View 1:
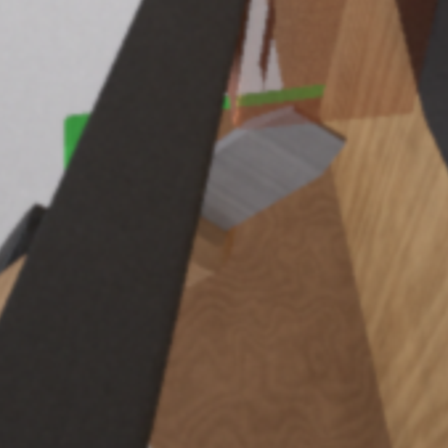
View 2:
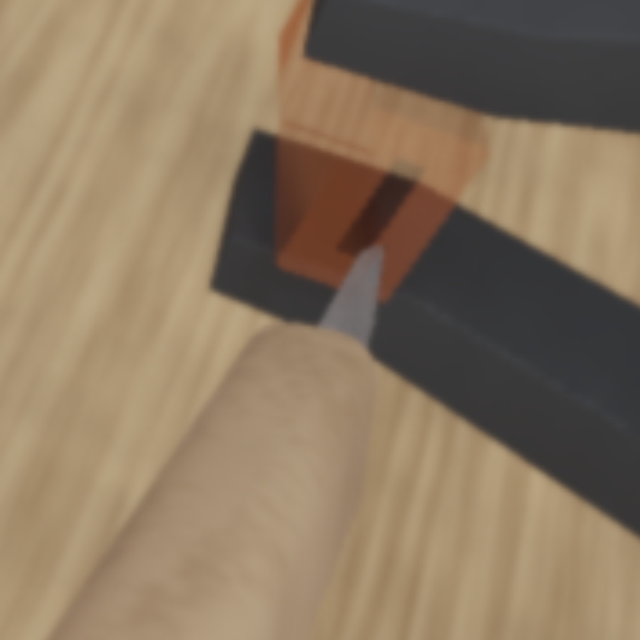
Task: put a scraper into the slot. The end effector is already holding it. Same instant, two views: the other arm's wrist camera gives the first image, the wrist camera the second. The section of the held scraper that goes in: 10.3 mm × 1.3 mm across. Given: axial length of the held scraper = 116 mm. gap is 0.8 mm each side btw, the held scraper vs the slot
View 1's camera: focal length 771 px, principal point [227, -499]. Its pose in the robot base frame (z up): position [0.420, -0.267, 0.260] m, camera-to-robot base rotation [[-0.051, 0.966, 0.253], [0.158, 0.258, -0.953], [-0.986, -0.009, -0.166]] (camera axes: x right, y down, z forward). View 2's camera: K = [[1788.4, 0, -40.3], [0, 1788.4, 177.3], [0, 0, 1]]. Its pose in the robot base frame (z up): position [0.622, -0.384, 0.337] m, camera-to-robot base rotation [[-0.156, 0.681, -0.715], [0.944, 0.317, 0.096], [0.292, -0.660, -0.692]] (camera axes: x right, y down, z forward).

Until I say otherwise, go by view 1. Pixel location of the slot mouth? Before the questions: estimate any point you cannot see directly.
[312, 71]
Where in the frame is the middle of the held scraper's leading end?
[320, 124]
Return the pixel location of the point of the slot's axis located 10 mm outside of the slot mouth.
[300, 138]
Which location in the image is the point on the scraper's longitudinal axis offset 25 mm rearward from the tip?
[220, 188]
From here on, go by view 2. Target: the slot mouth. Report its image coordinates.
[379, 210]
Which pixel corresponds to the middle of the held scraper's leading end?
[375, 285]
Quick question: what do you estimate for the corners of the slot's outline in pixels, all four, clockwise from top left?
[396, 157], [427, 168], [364, 260], [334, 250]
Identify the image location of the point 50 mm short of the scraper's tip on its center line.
[255, 516]
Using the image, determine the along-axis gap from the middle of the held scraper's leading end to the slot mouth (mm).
8 mm
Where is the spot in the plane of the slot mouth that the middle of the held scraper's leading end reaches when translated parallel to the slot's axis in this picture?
[371, 226]
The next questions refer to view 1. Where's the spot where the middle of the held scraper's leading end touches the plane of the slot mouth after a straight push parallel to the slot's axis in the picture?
[330, 71]
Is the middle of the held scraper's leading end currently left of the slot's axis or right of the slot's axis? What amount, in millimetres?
right, 2 mm
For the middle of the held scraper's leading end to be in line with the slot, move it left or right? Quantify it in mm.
left, 2 mm
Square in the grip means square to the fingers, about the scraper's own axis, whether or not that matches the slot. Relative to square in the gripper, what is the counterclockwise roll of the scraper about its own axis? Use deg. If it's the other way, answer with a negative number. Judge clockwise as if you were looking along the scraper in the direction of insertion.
-4
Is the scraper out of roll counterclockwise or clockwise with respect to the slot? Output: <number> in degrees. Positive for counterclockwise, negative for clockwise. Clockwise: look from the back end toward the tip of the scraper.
+21
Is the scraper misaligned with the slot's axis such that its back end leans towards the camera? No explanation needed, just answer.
no
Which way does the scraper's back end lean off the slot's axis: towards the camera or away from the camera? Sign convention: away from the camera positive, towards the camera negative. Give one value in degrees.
+12
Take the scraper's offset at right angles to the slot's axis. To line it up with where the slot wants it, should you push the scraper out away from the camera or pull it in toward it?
Pull in
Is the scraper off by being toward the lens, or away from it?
Away from the lens, 1 mm.
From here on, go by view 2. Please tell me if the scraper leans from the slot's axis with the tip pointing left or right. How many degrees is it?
right, 9°
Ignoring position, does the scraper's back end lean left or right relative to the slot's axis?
left
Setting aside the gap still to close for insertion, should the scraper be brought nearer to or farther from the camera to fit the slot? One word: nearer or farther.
nearer
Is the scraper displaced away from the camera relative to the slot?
Yes
